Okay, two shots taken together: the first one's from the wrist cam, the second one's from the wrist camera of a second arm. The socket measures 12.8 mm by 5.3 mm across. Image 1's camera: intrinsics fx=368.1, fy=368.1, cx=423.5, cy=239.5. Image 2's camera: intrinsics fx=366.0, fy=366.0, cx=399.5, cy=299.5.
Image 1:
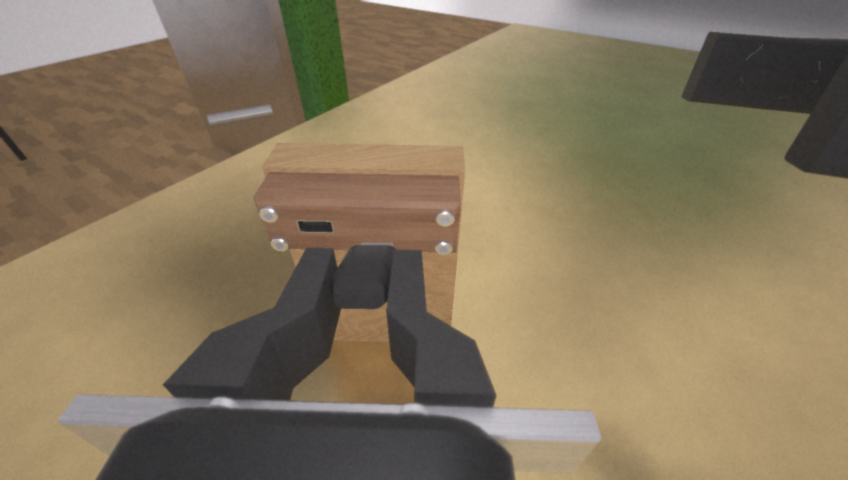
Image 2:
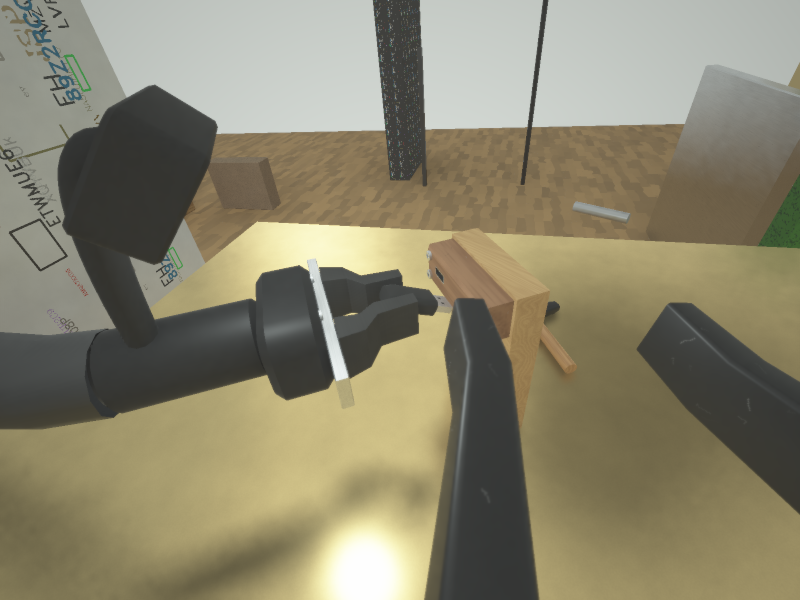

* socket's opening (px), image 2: (439, 275)
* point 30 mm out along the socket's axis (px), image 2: (395, 286)
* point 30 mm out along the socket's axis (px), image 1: (292, 287)
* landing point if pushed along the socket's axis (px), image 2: (455, 302)
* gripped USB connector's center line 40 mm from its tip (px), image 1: (360, 292)
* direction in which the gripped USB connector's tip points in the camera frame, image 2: [0.88, 0.11, 0.47]
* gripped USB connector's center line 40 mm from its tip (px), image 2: (388, 297)
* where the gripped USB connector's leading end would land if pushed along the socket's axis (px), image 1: (379, 238)
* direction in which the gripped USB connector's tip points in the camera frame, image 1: [0.00, -0.28, 0.96]
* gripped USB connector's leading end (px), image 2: (447, 304)

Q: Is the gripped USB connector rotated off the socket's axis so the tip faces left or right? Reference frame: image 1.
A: right

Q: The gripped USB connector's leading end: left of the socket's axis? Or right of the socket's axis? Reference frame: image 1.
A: right

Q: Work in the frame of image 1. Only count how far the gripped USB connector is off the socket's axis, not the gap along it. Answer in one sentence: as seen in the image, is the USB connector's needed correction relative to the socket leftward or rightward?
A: Its needed correction is leftward.

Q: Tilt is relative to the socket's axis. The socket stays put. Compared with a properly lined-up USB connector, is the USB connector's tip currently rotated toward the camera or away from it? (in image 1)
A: The tip is rotated 25.7° away from the camera.

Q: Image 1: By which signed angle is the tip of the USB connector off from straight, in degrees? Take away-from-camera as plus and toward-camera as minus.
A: +25.7°
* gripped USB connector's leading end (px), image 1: (377, 248)
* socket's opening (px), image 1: (315, 226)
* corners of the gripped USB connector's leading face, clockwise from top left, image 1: (361, 242), (393, 242), (393, 253), (361, 253)

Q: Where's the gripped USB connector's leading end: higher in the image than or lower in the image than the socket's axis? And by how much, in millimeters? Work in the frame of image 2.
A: lower, 19.1 mm
